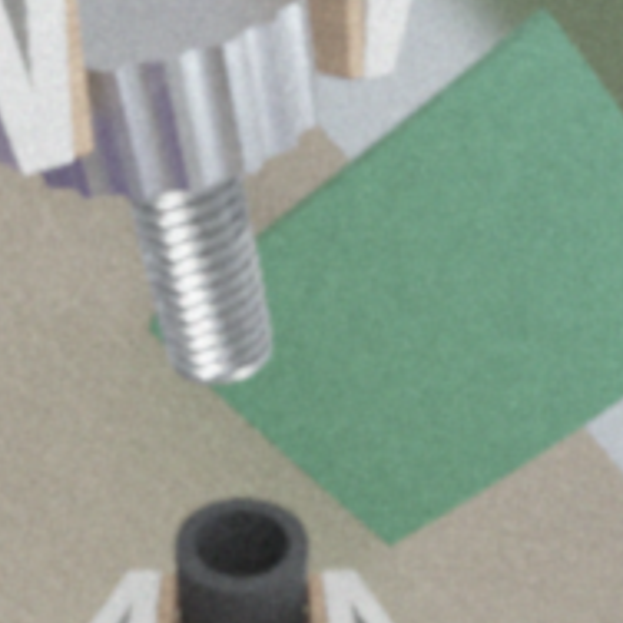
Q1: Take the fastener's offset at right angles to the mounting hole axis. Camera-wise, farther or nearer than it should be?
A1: Farther

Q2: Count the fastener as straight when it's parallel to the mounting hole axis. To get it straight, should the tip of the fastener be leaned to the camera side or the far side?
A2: Lean it 5° to the camera side.

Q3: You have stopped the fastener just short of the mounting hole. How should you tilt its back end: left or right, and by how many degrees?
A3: Right, 9°

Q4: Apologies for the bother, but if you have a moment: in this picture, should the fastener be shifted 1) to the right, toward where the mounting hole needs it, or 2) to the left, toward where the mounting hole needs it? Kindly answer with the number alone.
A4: 1

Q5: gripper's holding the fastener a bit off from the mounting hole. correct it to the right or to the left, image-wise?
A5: to the right

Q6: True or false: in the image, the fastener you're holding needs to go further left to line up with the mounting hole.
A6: False
